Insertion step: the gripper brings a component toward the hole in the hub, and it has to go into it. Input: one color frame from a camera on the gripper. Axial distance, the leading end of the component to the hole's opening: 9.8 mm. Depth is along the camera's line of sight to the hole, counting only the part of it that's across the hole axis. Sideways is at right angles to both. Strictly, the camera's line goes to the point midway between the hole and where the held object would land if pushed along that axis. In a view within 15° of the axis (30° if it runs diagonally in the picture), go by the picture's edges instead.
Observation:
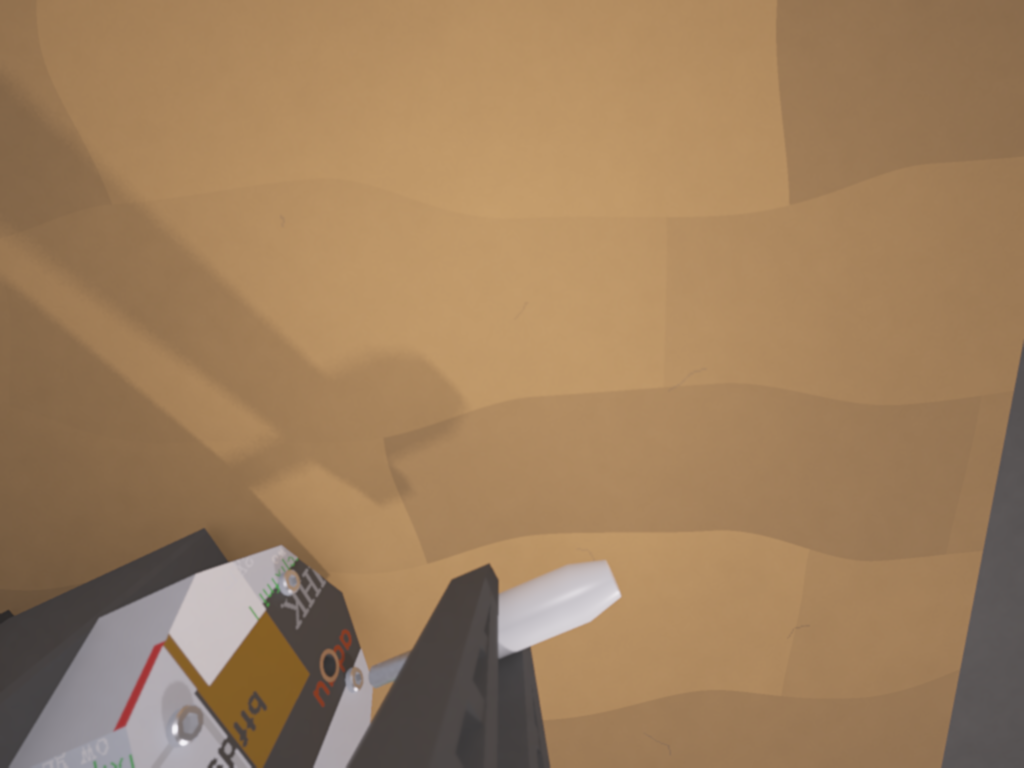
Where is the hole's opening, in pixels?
(329, 665)
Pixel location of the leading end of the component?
(372, 677)
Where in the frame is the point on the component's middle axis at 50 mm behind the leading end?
(605, 580)
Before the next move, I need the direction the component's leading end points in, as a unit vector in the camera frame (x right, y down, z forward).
[-0.90, 0.42, 0.08]
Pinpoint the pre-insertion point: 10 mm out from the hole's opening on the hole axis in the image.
(371, 647)
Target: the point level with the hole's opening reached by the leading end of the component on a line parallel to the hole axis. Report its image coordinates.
(329, 695)
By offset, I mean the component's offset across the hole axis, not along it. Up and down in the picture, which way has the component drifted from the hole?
Down
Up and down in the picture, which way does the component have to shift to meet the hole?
Up
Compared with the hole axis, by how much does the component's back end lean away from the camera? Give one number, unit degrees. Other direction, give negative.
0
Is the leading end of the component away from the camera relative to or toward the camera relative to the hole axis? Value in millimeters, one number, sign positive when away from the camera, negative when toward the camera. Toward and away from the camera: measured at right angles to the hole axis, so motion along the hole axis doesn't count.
-2
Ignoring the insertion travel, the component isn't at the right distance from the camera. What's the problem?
It's too close to the camera.
